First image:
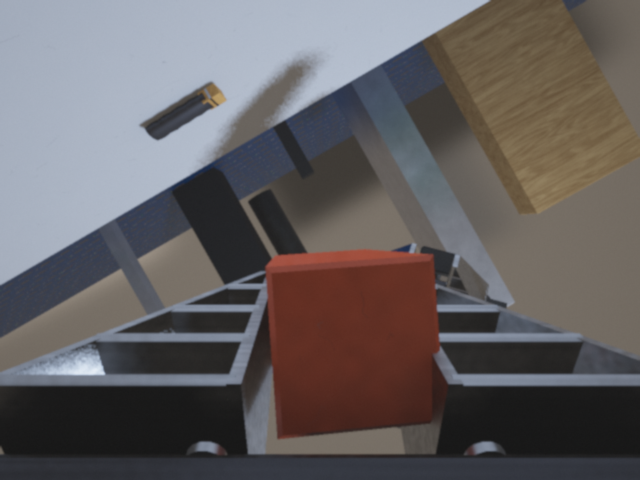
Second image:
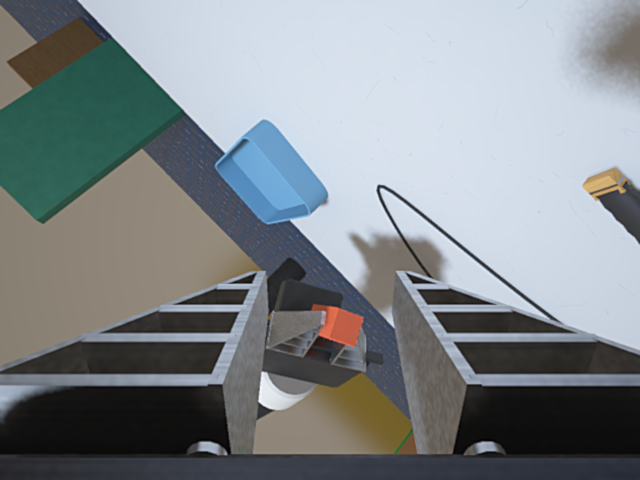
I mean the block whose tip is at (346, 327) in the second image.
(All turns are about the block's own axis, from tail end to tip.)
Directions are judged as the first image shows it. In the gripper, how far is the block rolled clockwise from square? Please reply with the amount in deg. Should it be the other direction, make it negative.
-4
